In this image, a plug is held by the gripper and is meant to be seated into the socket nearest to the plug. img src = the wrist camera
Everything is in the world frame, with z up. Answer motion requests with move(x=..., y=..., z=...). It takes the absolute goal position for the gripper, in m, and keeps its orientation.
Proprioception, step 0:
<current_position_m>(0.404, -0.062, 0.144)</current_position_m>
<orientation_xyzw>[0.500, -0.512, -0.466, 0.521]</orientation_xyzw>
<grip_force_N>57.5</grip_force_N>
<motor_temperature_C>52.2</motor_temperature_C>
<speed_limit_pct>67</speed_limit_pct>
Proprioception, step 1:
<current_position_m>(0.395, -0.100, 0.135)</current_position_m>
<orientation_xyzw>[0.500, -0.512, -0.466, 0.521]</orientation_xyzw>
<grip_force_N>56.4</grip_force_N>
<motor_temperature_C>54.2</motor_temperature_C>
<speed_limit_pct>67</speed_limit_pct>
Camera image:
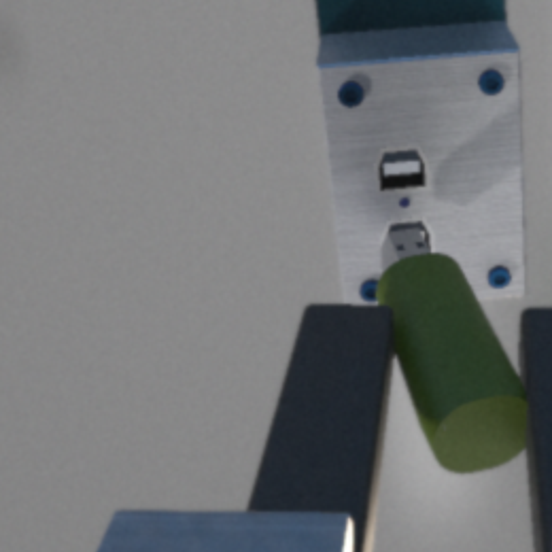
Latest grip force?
56.4 N
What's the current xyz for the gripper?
(0.395, -0.100, 0.135)
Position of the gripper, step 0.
(0.404, -0.062, 0.144)
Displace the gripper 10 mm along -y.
move(x=0.395, y=-0.110, z=0.135)
